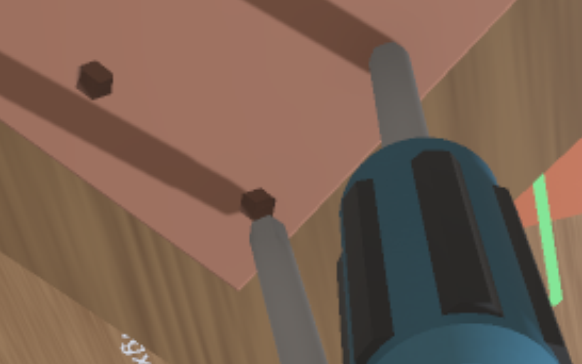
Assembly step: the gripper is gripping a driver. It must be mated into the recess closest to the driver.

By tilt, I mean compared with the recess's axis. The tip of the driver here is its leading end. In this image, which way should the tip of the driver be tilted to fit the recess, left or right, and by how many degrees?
Right, 9 degrees
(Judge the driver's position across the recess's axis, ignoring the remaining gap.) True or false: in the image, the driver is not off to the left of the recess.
True
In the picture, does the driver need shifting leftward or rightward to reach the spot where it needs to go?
It needs shifting leftward.
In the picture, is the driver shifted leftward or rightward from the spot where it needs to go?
It's shifted rightward.
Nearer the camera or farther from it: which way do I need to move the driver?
Nearer the camera.
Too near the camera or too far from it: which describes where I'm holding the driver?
Too far from it.
